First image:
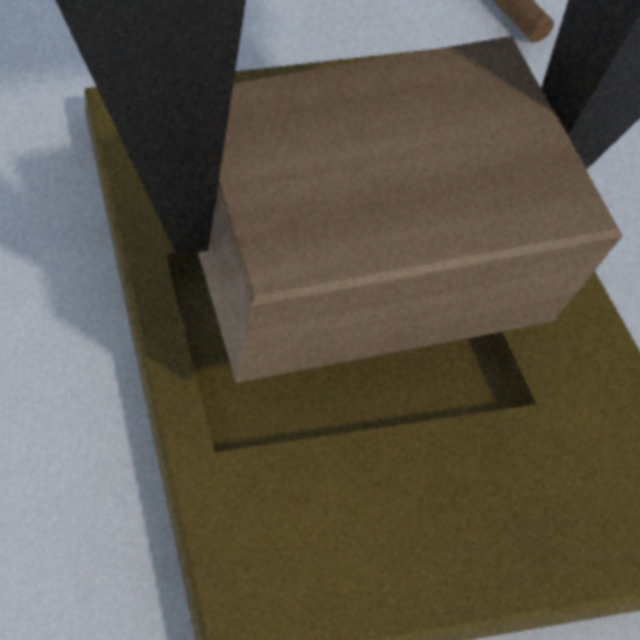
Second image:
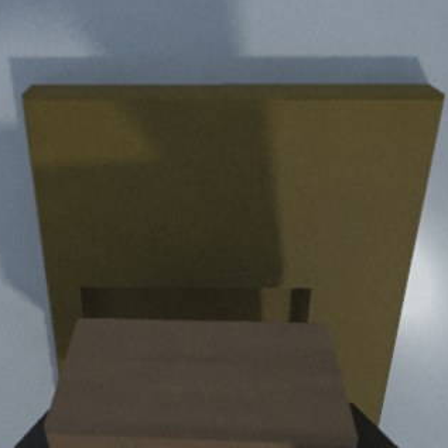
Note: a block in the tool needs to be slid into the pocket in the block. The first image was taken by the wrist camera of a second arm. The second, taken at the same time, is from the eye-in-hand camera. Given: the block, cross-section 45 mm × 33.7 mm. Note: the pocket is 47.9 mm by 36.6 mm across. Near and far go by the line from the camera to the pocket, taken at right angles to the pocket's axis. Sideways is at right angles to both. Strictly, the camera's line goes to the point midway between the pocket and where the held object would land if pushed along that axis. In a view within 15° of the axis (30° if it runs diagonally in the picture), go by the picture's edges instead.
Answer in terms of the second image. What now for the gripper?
Swing the block's back end 3° to the right and 4° nearer to the camera, pivoting on its leading end. Shift the block 1.5 mm to the left and 4.8 mm further from the camera. Then guide it straight in.
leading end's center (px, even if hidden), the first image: [356, 255]
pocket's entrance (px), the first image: [341, 325]
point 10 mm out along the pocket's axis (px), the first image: [356, 283]
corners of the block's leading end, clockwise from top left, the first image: [185, 195], [459, 146], [543, 321], [239, 379]
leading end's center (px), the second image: [202, 379]
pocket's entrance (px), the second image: [194, 354]
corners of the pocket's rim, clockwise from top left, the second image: [79, 286], [311, 288], [297, 414], [92, 411]
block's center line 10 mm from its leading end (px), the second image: [201, 432]
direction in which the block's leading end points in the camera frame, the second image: [0.06, -0.42, 0.91]
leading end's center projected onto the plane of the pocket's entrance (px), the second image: [201, 337]
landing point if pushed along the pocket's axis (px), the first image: [340, 298]

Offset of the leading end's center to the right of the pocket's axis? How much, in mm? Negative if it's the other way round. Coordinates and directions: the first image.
-1.5

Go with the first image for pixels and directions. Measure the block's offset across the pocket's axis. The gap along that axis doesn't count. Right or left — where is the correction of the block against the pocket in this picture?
Right
